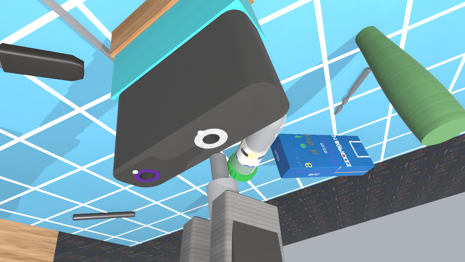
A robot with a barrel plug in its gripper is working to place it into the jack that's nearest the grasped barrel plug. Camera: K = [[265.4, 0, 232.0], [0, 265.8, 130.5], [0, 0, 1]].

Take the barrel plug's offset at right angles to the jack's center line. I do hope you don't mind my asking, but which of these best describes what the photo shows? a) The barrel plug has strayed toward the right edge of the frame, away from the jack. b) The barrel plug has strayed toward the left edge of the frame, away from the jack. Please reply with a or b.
a

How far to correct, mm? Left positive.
1 mm

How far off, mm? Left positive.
-1 mm
